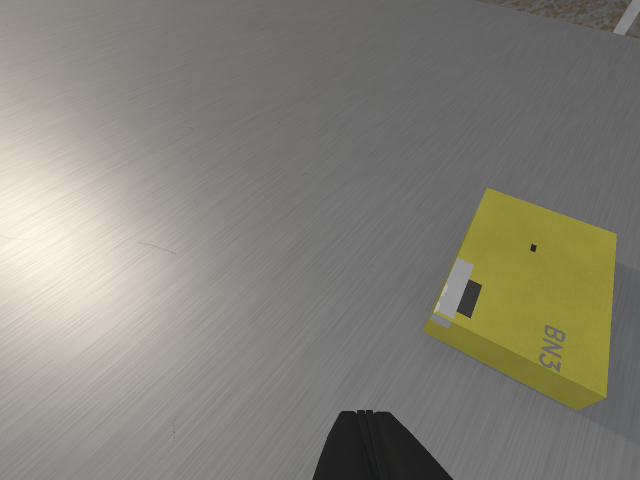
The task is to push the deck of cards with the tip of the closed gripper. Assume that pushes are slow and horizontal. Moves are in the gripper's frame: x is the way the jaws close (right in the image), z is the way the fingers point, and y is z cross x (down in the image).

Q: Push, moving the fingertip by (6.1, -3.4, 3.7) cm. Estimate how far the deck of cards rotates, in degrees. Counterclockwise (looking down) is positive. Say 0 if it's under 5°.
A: 0

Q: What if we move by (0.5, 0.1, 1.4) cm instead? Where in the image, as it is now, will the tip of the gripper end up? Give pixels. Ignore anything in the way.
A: (372, 408)
